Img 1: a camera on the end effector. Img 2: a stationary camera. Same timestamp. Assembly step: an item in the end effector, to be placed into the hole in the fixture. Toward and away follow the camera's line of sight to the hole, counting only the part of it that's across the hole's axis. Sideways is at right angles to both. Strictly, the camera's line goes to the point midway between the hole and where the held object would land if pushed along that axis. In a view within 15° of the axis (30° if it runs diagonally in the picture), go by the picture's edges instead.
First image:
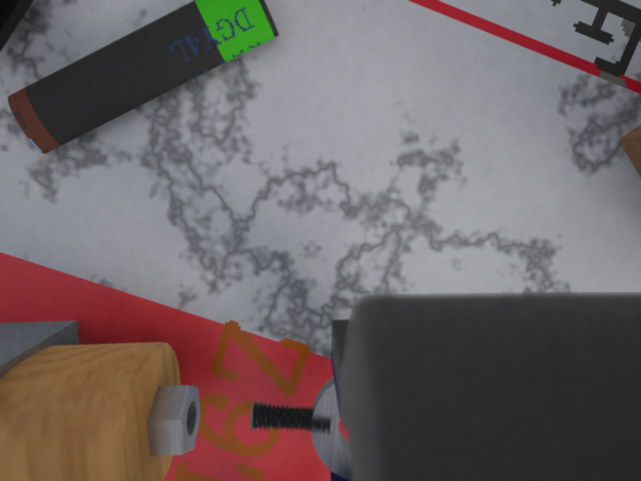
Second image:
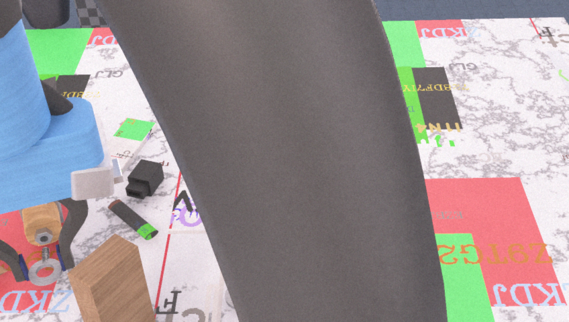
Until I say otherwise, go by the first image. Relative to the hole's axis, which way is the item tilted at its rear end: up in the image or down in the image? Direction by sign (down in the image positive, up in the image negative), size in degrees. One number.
6
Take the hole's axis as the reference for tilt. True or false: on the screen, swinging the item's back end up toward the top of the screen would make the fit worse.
False
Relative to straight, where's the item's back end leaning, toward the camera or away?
It's leaning away from the camera.
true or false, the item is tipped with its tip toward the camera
true
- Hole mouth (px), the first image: (191,417)
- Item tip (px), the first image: (251,415)
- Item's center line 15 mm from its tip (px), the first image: (334,420)
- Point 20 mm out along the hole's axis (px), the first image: (302,413)
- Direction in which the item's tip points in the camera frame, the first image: [-1.00, -0.08, -0.04]
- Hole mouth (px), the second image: (44,238)
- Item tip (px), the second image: (45,249)
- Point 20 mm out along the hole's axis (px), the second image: (47,258)
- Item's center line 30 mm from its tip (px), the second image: (45,281)
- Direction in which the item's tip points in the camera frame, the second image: [-0.24, -0.62, 0.75]
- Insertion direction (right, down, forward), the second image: [-0.35, -0.60, 0.72]
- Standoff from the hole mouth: 10.8 mm
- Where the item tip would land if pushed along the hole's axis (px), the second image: (44,238)
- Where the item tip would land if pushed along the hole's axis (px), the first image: (191,417)
